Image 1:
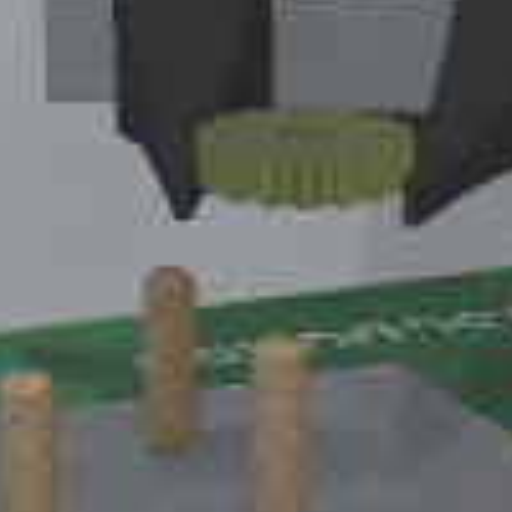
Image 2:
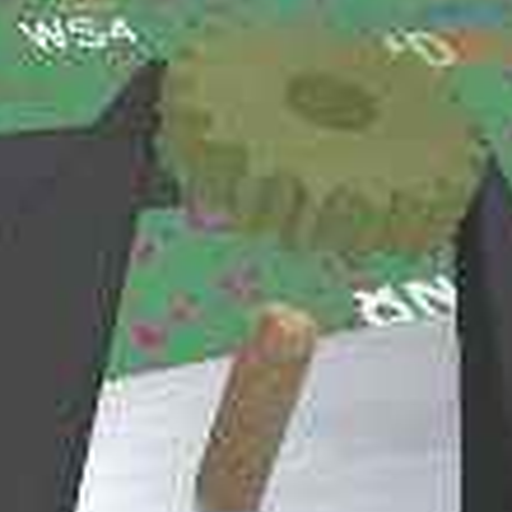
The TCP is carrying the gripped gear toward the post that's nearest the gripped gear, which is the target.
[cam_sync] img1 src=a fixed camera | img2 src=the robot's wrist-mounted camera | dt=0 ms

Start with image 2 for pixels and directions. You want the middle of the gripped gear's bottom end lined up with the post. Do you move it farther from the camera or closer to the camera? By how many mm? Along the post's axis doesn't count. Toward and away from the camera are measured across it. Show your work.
Image 2: leading end at [311, 162], post at [285, 320]
Image 1: leading end at [305, 180], post at [279, 340]
Let g be the gap along the axis, d the offset away from image 2's camera, and s the offset to the right in image 2
s ≈ -2.6 mm
In image 2 it looks 14.8 mm out along the axis: 0.76 g + 0.65 d + 0.01 s = 14.8
In image 1 it looks 22.5 mm out along the axis: 0.96 g - 0.28 d + 0.08 s = 22.5
Solving: g = 22.6 mm, d = -3.6 mm
Answer: 3.6 mm farther
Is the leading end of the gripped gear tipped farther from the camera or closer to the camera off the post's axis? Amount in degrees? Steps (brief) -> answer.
Leading end at [311, 162]
10 mm back along its center line: [339, 75]
If it were straight, that would be at [339, 75]
The difference has a component of 0.6 px farther from the camera
At about 5.65 px/mm, that's 0.6 / 5.65 = 0.1 mm
Its back end leans asin(0.1 / 10) = 1° that way, so its leading end points closer to the camera
Answer: 1° closer
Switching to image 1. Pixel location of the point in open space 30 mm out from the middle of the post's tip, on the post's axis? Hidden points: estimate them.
[280, 136]
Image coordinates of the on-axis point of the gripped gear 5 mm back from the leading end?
[304, 146]
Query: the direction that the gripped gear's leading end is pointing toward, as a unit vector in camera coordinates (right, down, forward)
[-0.01, 0.97, 0.25]
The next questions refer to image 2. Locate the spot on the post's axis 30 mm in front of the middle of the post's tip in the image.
[364, 87]
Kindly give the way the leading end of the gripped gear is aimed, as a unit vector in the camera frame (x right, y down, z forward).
[-0.25, 0.80, 0.55]
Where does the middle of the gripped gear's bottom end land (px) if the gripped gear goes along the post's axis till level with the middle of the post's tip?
[254, 335]
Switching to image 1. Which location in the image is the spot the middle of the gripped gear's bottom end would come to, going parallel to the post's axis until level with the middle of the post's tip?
[304, 334]
